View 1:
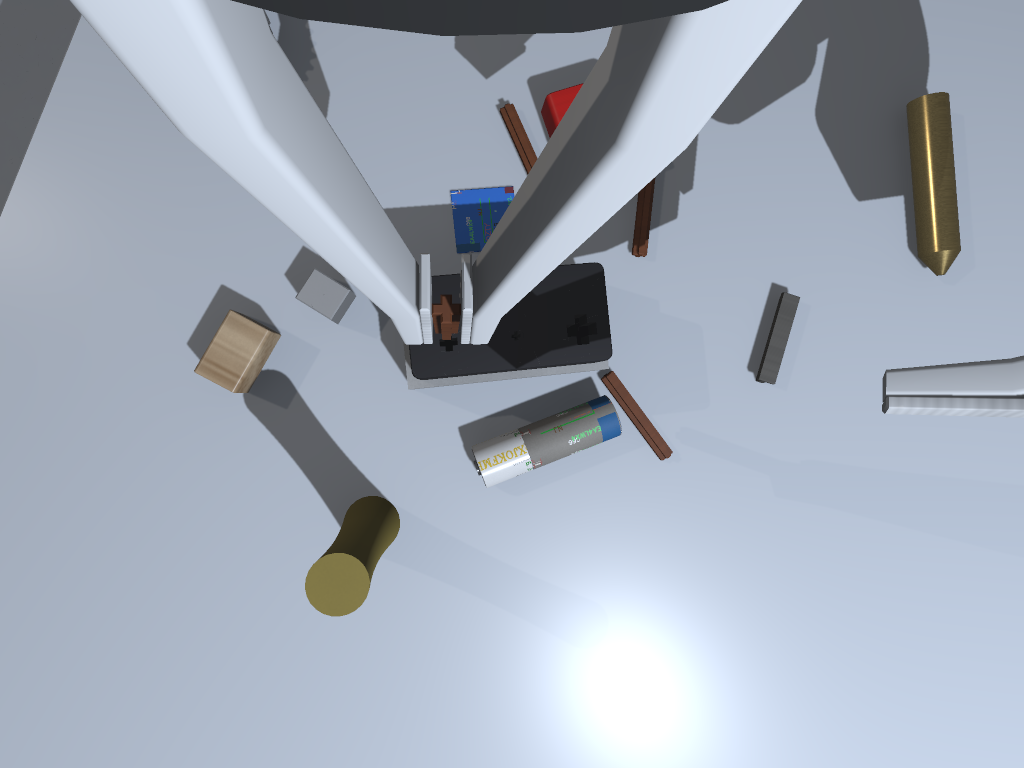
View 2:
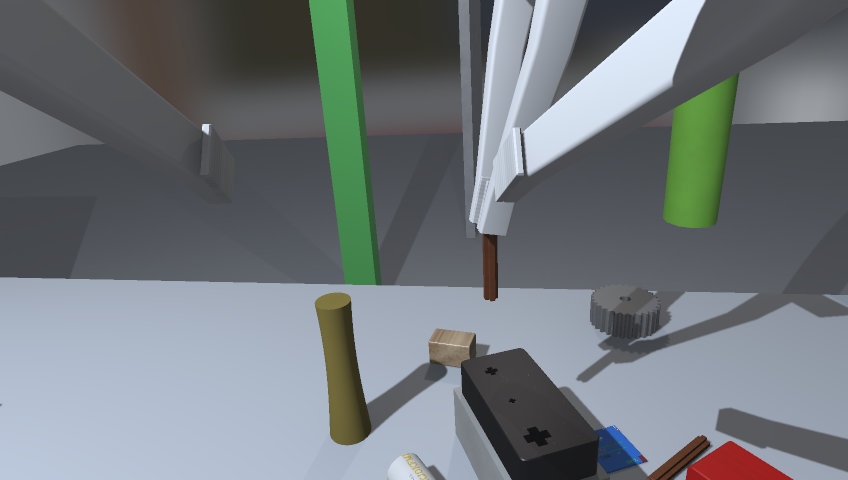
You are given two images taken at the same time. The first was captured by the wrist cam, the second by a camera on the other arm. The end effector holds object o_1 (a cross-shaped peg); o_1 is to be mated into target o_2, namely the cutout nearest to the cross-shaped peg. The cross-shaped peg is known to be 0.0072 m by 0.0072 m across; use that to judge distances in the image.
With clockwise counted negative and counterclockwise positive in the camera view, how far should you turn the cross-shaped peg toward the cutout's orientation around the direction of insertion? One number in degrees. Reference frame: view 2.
+5°
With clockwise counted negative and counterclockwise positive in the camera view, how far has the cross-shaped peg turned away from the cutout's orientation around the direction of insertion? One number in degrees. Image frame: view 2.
-5°
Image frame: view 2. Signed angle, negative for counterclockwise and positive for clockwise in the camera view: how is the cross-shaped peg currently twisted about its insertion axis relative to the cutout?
5°
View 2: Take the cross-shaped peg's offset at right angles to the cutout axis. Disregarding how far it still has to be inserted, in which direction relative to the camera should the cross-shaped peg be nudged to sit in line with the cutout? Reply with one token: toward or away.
toward
